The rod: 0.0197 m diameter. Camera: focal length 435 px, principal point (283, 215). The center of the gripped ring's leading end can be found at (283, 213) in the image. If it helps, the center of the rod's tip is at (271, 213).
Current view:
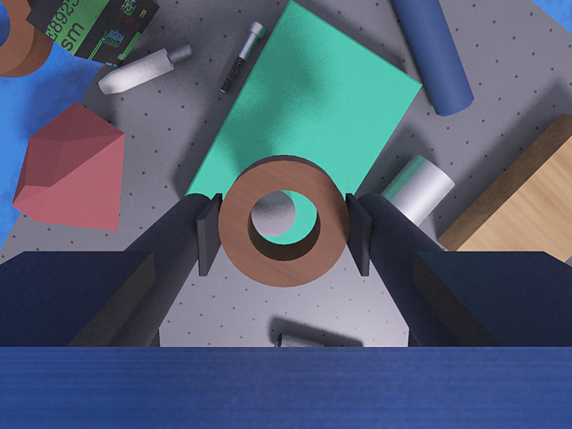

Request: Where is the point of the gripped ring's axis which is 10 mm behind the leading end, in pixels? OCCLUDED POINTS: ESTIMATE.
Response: (283, 220)

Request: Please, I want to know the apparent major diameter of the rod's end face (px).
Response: 49

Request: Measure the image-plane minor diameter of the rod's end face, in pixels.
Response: 47

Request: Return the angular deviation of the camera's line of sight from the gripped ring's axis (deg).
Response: 14

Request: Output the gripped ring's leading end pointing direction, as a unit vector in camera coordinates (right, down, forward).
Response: [0.00, -0.24, 0.97]

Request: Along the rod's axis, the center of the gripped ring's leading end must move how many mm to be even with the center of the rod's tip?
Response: Can't tell exactly from nearly end-on: probably 9 to 27 mm. A side view would settle it.

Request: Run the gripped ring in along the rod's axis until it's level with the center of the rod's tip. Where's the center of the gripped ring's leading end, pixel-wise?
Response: (281, 201)

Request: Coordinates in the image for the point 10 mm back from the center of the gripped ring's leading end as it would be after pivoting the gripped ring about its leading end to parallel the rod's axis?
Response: (285, 220)

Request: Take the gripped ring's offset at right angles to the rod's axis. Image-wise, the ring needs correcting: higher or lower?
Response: Lower

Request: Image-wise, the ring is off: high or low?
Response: High

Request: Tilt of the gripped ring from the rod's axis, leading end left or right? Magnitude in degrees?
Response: 3° right

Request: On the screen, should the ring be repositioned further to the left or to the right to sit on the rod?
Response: It should be repositioned further to the left.

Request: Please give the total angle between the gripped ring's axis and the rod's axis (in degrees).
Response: 3

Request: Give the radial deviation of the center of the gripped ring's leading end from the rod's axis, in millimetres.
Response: 6.2
